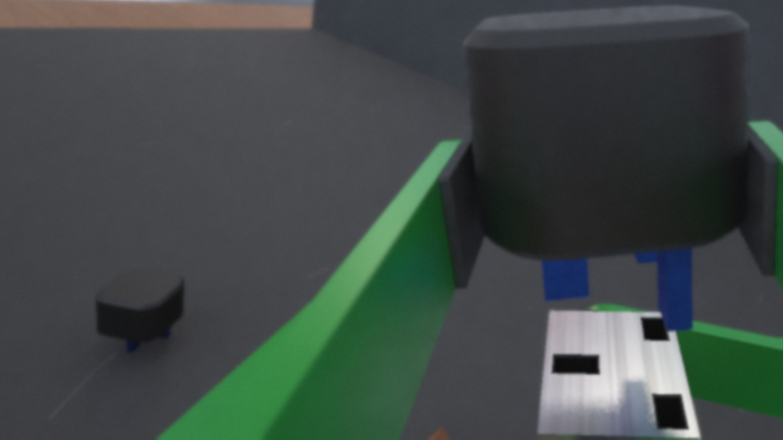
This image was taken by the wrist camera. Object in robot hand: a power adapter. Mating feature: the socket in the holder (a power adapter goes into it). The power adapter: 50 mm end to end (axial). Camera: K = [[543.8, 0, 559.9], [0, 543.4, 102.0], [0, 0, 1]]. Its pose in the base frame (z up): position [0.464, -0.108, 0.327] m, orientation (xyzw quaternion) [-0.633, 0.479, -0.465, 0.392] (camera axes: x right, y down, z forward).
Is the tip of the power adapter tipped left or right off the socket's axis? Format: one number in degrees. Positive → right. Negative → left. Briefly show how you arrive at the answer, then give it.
Tip at x=606, y=290
50 mm back along its center line: x=594, y=16
If it were straight, that would be at x=609, y=17
The difference has a component of 16.0 px left
At about 6.21 px/mm, that's 16.0 / 6.21 = 2.6 mm
Its rear end leans asin(2.6 / 50) = 3° that way, so its tip points right
=> 3
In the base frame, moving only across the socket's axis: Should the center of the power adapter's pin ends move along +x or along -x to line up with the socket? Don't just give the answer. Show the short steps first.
Move right ≈ 1.4 mm, along [0.01, -0.97, 0.23]
Move farther from the camera ≈ 3.5 mm, along [1.00, 0.02, 0.03]
x: 1.4 × 0.01 + 3.5 × 1.0 = 3.5 mm
=> +x
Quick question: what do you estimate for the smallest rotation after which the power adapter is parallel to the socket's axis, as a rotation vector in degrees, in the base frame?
[3, -3, 1]
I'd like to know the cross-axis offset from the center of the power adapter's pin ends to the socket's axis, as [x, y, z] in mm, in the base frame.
[3.5, -1.3, 0.4]
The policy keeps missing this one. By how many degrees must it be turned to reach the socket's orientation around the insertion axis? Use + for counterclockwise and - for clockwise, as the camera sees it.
-7°
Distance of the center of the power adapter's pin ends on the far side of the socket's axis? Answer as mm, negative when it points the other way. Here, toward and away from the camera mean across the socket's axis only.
-3.5
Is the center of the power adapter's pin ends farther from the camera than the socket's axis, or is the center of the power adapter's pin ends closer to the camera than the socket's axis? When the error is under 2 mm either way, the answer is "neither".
closer
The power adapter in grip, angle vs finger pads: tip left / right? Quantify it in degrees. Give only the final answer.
1 degree left
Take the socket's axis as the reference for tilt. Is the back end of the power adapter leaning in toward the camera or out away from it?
away
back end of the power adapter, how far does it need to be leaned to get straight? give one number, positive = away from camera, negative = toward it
-3°
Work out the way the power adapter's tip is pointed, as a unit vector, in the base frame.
[-0.02, -0.28, -0.96]
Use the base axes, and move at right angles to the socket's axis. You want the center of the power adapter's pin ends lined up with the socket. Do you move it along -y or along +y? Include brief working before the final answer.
Move right ≈ 1.4 mm, along [0.01, -0.97, 0.23]
Move farther from the camera ≈ 3.5 mm, along [1.00, 0.02, 0.03]
y: 1.4 × -0.97 + 3.5 × 0.02 = -1.3 mm
=> -y
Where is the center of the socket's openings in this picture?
x=613, y=364
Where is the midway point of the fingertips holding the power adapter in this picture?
x=604, y=165
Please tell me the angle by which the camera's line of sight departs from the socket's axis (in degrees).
49
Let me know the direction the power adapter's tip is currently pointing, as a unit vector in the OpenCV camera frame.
[0.06, 0.98, 0.21]
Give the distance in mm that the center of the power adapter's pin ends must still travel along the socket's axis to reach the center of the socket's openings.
19.4 mm
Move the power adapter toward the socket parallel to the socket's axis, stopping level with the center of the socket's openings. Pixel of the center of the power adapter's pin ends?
x=606, y=377
